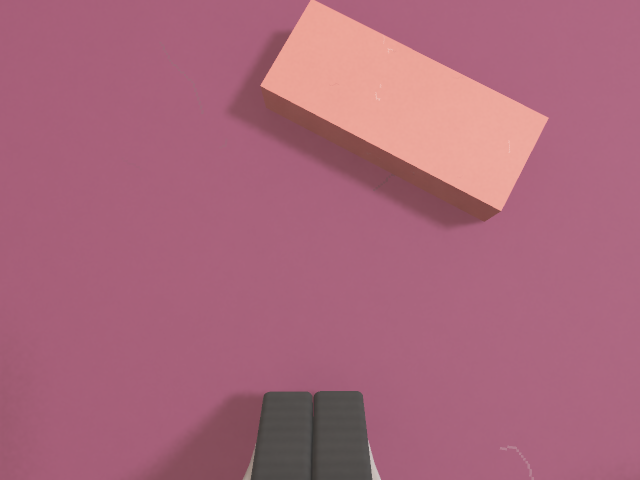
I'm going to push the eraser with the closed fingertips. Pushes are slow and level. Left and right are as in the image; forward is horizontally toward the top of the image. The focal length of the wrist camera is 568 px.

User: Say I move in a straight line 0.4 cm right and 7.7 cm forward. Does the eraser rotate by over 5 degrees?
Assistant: Yes

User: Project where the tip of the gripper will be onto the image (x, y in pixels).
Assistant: (329, 75)

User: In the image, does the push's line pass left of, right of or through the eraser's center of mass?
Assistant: Left of it

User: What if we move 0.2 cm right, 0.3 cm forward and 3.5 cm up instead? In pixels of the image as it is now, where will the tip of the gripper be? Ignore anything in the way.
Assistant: (319, 444)
